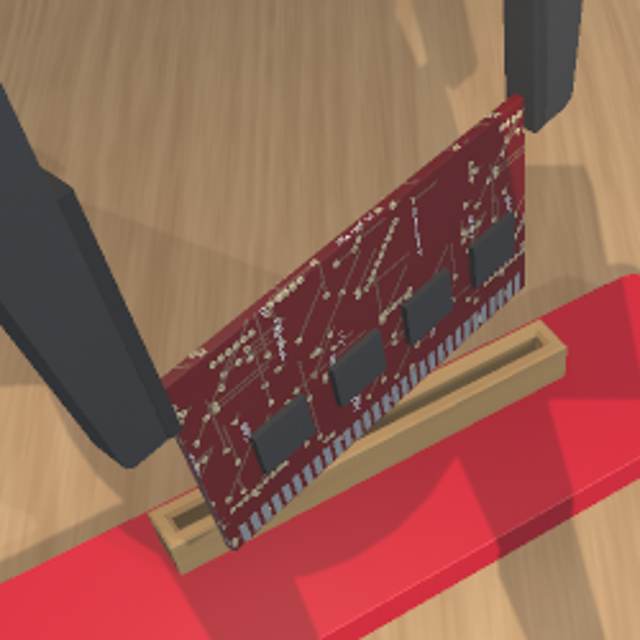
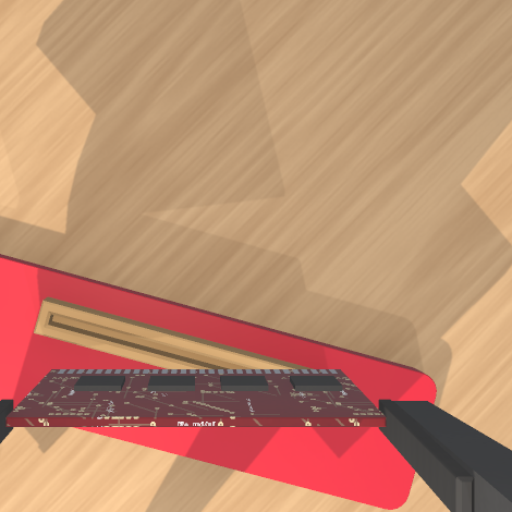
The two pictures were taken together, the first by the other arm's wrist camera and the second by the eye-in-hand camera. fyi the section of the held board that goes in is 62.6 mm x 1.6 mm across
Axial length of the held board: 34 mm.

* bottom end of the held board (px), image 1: (387, 407)
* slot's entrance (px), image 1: (369, 423)
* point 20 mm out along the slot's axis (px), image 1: (354, 326)
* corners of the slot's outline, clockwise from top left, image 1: (172, 514), (534, 333), (543, 343), (180, 526)
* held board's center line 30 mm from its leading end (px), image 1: (358, 251)
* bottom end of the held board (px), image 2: (196, 372)
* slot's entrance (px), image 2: (187, 357)
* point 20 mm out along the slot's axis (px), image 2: (191, 380)
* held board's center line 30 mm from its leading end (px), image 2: (196, 415)
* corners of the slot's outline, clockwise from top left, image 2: (51, 315), (322, 388), (319, 398), (48, 325)
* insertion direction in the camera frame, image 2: [-0.06, 0.00, 1.00]
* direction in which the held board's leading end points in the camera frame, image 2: [0.00, 0.00, 1.00]
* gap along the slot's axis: 4.1 mm
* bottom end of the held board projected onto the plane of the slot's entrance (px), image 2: (195, 368)
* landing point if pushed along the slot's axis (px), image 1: (389, 425)

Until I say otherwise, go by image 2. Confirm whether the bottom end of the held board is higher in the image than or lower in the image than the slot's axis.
lower

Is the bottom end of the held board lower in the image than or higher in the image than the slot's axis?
lower

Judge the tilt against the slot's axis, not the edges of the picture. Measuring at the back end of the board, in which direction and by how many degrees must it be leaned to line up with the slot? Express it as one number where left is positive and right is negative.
-3°

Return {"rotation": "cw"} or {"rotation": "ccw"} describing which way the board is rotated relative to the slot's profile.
{"rotation": "ccw"}

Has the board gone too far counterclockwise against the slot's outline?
Yes

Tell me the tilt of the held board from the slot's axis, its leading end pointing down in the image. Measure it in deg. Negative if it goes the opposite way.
0

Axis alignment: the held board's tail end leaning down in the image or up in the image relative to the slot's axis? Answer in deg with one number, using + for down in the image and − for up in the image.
0
